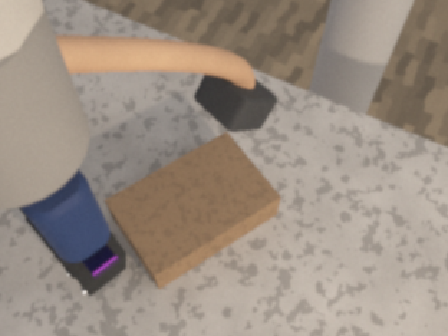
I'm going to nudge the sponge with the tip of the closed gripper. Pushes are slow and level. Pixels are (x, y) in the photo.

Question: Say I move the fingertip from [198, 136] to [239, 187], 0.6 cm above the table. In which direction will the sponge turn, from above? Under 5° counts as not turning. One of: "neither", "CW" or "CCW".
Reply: CW
